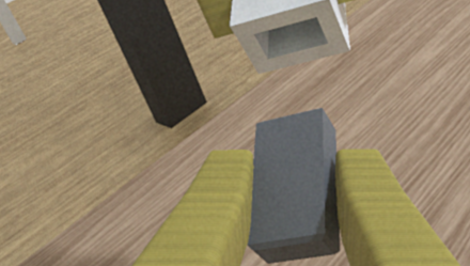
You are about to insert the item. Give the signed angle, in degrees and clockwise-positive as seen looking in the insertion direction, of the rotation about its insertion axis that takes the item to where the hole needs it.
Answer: +3°
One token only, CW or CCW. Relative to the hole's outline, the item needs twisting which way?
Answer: CW
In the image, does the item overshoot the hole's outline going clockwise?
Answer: No.
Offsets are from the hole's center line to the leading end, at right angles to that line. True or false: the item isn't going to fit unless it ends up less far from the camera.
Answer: True
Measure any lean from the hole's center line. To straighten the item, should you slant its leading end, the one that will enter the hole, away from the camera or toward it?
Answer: away
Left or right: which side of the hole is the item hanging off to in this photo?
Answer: right
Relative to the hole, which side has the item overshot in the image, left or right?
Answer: Right
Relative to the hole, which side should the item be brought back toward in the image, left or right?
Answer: Left
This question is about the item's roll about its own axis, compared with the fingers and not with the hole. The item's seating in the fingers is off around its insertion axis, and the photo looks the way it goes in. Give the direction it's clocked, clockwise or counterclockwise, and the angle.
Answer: counterclockwise, 22°
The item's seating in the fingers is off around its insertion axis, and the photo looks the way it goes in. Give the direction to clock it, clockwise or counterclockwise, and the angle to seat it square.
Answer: clockwise, 22°
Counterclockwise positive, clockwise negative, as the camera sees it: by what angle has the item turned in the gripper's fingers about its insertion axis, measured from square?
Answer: 22°
